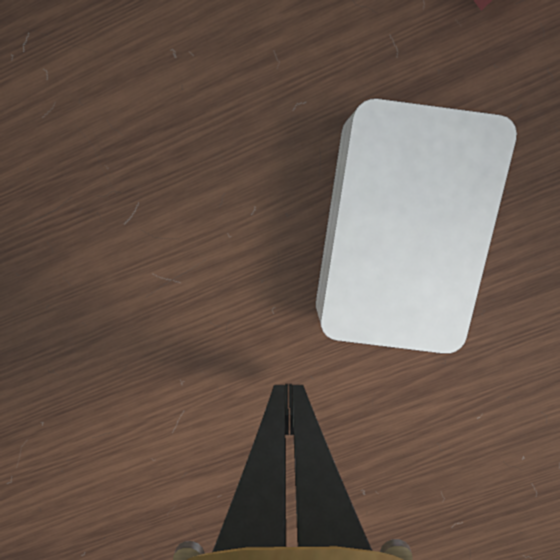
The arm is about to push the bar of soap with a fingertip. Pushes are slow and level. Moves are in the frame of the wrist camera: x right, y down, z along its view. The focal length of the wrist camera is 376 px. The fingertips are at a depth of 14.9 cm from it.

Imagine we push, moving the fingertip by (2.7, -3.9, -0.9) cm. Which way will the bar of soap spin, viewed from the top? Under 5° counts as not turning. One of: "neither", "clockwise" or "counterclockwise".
neither
